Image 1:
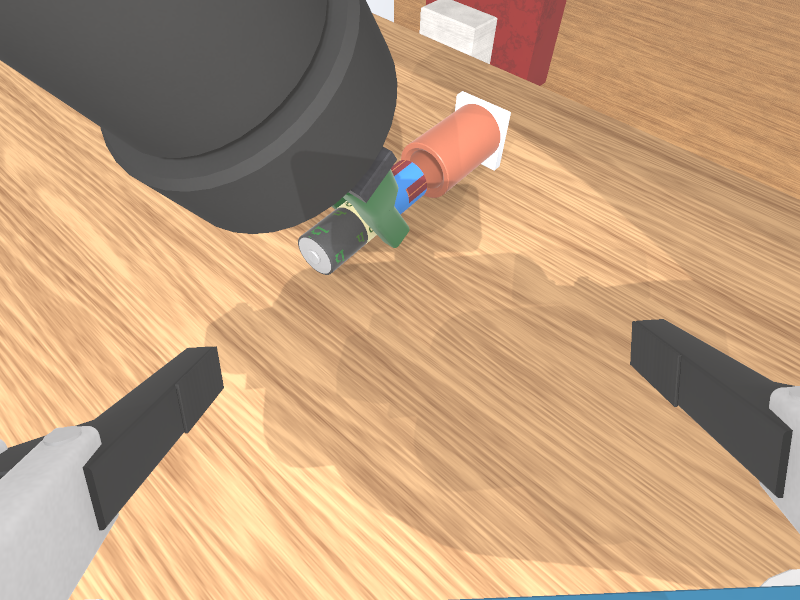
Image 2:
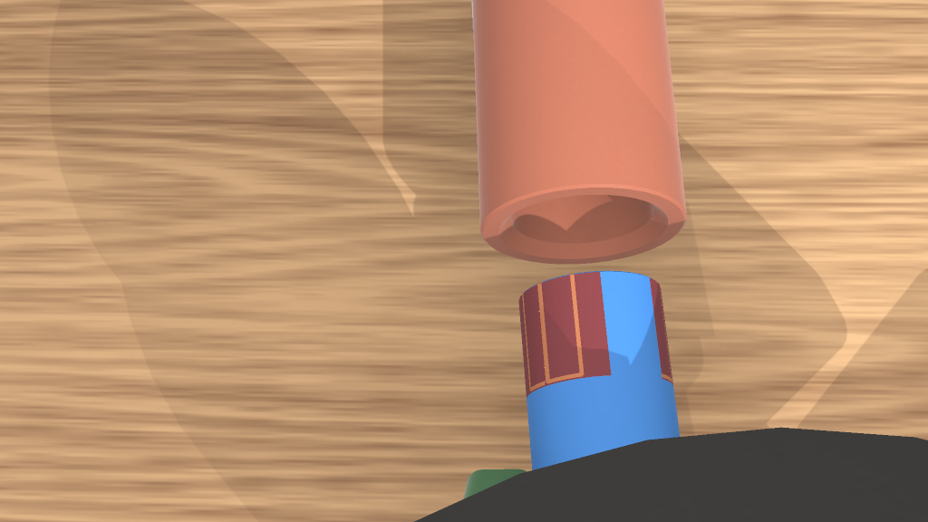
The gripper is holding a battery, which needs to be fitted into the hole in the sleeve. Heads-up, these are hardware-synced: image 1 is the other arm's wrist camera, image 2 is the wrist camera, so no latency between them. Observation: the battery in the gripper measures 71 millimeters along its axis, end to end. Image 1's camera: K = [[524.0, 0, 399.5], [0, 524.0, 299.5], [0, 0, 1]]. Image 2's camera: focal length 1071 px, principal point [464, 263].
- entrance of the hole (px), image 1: [423, 171]
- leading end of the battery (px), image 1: [410, 178]
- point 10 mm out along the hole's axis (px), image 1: [411, 180]
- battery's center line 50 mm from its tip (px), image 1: [345, 231]
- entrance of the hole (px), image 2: [582, 229]
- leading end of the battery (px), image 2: [589, 293]
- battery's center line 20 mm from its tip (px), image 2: [603, 426]
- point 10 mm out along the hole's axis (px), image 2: [587, 290]
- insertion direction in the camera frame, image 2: [-0.03, -0.94, 0.35]
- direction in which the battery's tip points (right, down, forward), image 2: [-0.06, -0.93, 0.35]
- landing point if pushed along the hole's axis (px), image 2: [584, 224]
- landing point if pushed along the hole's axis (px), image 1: [424, 168]
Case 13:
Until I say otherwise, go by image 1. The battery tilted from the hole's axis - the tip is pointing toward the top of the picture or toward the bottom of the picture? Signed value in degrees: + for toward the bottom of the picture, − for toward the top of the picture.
-1
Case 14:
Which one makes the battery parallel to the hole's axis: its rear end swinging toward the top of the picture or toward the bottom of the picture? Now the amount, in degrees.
up, 1 deg
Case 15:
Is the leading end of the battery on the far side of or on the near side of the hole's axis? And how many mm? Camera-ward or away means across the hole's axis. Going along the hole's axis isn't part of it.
near side, 1.6 mm
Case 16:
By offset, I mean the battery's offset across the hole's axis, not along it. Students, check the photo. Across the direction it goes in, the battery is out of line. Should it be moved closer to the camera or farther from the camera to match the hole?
Farther
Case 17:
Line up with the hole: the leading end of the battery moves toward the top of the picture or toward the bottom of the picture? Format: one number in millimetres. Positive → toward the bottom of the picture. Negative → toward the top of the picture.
1.2
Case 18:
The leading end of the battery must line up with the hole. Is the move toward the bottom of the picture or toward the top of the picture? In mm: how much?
down, 1.2 mm
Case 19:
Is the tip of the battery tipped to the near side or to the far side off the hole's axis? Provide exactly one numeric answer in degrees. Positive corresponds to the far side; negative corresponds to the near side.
1
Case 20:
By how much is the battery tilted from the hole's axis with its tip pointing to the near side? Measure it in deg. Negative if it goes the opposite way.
-1
